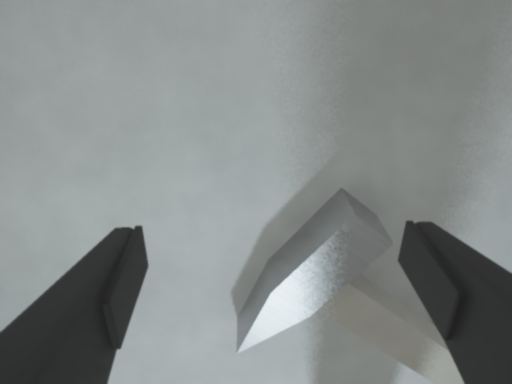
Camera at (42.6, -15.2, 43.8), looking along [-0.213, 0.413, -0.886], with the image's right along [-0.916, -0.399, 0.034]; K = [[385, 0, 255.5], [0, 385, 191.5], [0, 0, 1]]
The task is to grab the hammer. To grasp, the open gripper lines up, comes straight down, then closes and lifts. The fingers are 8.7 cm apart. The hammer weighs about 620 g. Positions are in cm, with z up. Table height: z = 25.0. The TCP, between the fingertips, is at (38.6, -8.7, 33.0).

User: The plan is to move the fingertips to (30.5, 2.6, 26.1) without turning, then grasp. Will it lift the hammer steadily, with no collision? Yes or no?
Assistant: No
